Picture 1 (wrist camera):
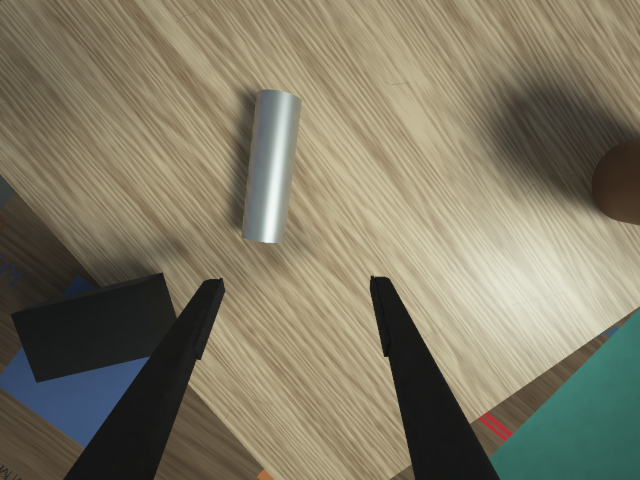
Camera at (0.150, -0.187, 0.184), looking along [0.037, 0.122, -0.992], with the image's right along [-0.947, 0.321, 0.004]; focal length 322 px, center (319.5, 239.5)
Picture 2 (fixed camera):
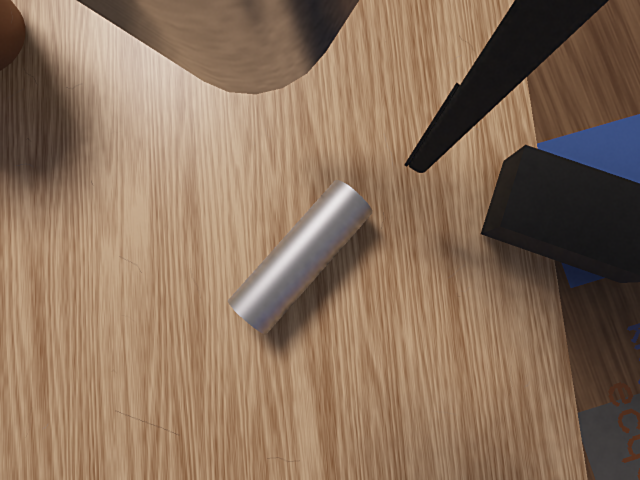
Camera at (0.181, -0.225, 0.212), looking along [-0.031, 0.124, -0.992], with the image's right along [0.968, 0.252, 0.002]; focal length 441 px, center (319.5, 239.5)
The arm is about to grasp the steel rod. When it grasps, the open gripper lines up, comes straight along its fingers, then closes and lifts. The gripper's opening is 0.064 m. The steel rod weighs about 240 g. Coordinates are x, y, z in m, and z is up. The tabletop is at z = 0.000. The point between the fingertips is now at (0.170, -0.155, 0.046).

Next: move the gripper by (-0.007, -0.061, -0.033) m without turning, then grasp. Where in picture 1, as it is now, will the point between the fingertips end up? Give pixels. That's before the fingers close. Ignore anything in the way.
(274, 152)

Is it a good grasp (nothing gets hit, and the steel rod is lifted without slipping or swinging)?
Yes.
